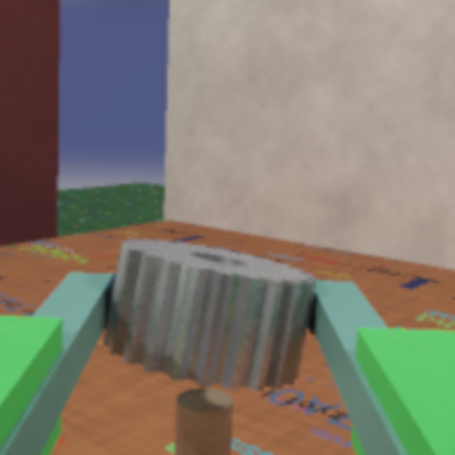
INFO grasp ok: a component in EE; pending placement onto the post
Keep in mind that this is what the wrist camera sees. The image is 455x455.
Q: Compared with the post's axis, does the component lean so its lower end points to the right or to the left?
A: Left
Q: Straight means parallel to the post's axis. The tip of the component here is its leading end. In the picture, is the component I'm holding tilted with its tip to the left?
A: Yes
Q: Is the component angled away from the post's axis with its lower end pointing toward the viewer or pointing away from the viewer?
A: Toward
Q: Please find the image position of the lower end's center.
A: (200, 356)
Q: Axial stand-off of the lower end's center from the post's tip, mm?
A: 11 mm
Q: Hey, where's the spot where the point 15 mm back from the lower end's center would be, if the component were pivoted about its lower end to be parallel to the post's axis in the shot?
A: (202, 295)
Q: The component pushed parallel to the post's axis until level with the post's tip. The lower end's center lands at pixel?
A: (199, 399)
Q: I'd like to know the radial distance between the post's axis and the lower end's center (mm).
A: 1
